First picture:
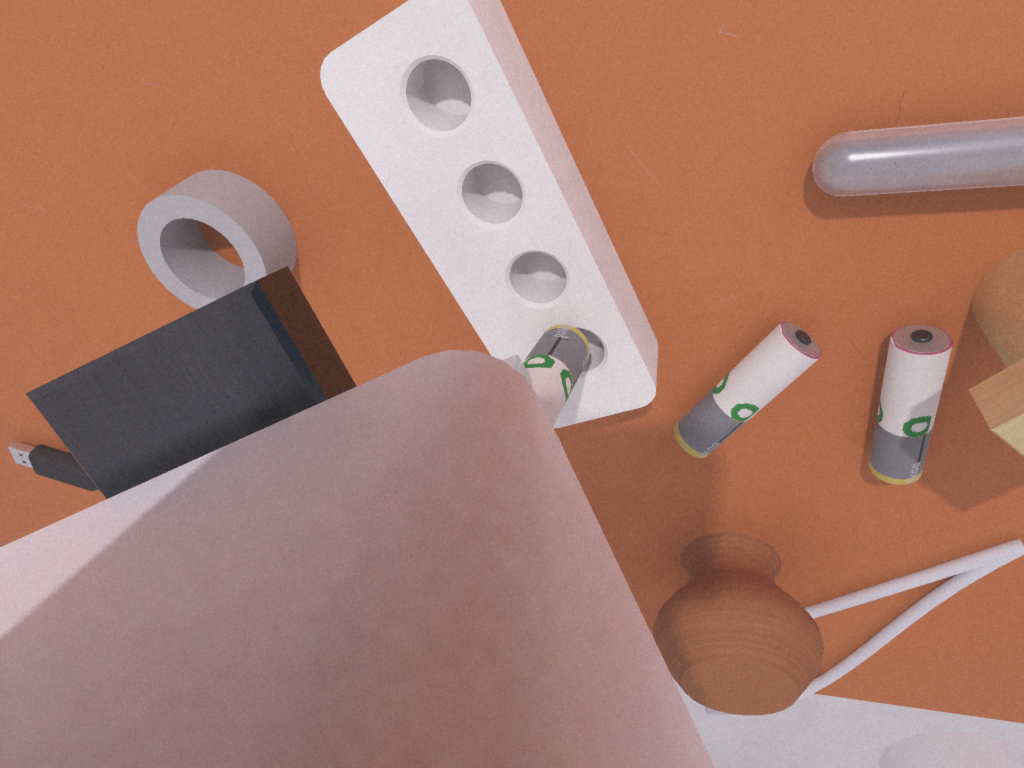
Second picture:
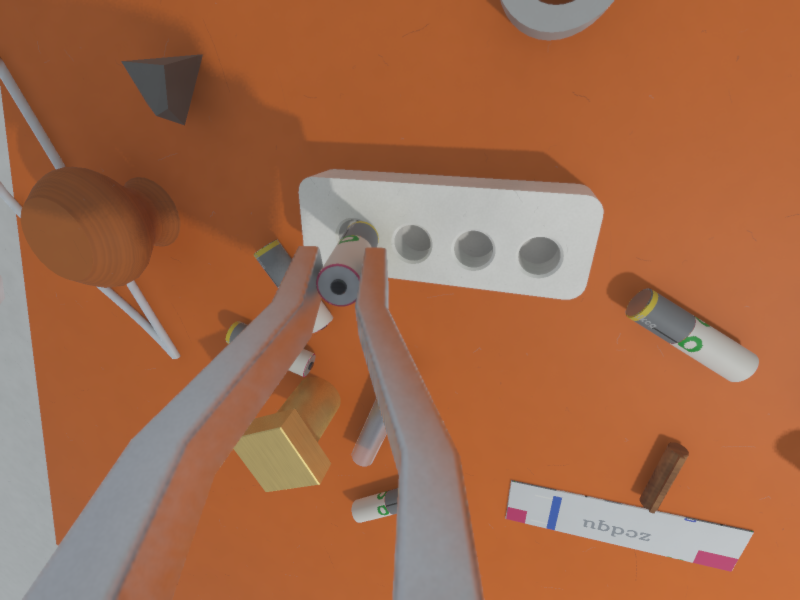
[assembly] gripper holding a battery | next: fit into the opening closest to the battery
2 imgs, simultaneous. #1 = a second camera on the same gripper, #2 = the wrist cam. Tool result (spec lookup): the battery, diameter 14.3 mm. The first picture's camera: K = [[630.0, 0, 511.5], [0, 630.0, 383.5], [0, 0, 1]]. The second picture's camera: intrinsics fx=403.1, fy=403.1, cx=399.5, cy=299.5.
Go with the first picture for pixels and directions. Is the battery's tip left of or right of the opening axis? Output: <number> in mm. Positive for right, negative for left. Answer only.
-3.6
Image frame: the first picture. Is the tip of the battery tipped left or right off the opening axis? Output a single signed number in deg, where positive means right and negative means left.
8
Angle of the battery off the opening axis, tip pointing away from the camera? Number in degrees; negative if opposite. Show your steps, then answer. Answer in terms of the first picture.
If it were straight, the battery would be seen about 37° from end-on
It's seen about 28° from end-on
Its rear end leans 37 - 28 = 9° toward the camera, so its tip points away from the camera
Answer: 9
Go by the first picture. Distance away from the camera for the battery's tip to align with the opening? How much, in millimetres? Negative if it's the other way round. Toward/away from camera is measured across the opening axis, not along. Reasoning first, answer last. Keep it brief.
The first picture: tip at [564, 347], opening at [576, 353]
The second picture: tip at [361, 237], opening at [354, 238]
Let g be the gap along the axis, d the offset away from the first picture's camera, and s the offset to the right in the first picture
s ≈ -3.6 mm
In the first picture it looks -0.7 mm out along the axis: 0.6 g + 0.8 d + 0.01 s = -0.7
In the second picture it looks 1.8 mm across the axis (down is positive): -0.97 d + 0.24 s = 1.8
Solving: g = 2.6 mm, d = -2.7 mm
Answer: 2.7
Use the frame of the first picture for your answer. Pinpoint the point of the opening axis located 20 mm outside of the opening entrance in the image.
[566, 398]
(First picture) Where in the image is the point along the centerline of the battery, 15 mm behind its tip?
[550, 371]
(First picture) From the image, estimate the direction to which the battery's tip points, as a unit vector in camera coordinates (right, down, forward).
[0.32, -0.45, 0.84]
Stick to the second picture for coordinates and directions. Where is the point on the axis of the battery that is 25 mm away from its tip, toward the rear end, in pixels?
[352, 258]
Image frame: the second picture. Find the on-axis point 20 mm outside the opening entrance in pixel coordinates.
[335, 253]
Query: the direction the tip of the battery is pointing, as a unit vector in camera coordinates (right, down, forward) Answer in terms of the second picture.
[0.05, -0.43, 0.90]
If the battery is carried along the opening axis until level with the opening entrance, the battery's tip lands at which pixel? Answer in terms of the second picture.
[363, 236]
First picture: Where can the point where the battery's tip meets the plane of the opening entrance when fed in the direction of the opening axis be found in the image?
[566, 342]
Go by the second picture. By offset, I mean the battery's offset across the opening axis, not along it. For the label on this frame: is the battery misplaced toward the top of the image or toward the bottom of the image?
Top
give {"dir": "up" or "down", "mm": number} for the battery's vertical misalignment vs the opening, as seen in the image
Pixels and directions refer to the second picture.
{"dir": "up", "mm": 1.3}
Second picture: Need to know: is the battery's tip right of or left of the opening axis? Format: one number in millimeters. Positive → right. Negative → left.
4.4
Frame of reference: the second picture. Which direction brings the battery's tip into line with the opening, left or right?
Left
